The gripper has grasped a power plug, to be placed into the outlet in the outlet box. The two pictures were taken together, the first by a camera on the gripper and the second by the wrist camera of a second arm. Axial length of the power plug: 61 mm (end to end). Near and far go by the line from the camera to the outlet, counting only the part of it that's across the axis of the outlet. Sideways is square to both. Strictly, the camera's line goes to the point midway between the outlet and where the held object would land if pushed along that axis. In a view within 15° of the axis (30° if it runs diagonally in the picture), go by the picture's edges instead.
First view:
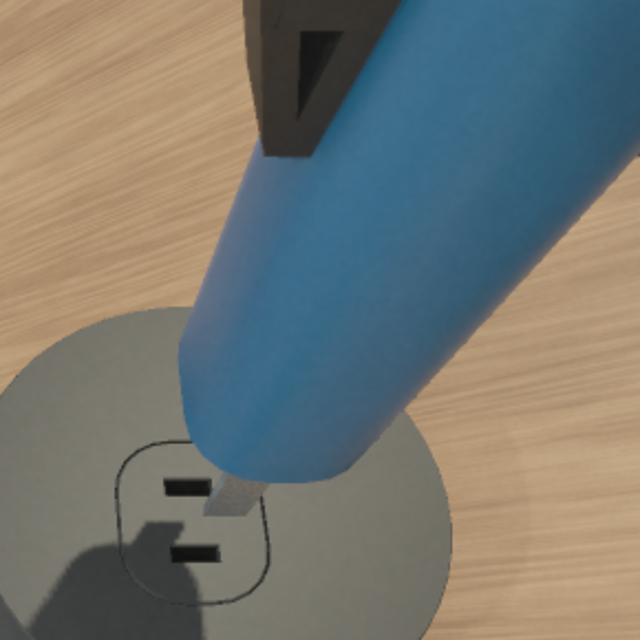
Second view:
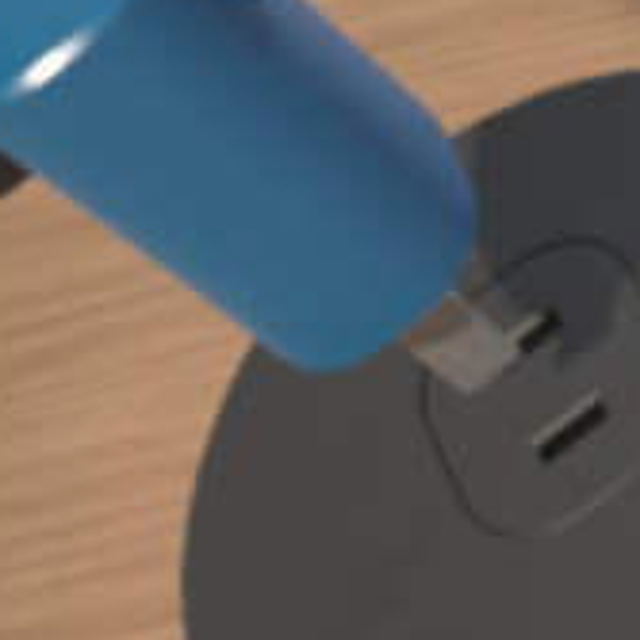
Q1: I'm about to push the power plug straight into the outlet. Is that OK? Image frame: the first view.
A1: Yes. It's lined up and straight, so guide it straight in.

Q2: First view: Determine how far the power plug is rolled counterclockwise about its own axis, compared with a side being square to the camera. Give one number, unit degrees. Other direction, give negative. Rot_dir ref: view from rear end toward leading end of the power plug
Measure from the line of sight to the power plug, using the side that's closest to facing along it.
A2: 32.4

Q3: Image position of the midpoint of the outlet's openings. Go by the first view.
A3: (191, 519)

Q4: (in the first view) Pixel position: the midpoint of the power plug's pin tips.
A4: (218, 476)

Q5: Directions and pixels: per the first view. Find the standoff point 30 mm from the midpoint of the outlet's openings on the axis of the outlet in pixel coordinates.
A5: (272, 387)

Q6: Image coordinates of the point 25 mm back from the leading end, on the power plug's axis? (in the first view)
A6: (300, 341)

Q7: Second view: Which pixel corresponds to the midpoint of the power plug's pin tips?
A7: (472, 325)

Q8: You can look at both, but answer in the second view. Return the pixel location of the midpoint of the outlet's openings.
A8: (547, 385)

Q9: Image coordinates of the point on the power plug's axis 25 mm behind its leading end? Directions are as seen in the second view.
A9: (303, 189)

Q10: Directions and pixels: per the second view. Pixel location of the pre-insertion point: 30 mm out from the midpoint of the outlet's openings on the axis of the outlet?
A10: (353, 229)

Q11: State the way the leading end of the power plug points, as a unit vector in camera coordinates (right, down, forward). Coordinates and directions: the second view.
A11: [0.41, 0.41, 0.81]

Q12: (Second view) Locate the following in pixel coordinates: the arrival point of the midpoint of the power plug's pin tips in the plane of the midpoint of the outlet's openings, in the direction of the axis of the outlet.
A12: (546, 385)

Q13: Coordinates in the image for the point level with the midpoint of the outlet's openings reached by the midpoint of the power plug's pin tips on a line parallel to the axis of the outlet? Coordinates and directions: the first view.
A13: (192, 519)
